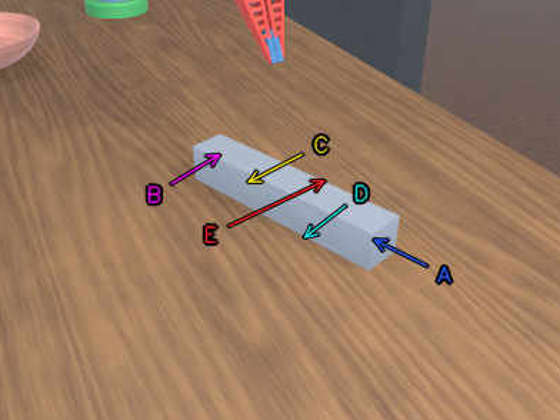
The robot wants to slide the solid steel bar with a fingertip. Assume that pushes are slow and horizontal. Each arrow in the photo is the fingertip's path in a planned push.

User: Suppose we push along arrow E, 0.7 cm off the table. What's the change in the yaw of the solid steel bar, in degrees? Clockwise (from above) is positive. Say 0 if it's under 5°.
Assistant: 45
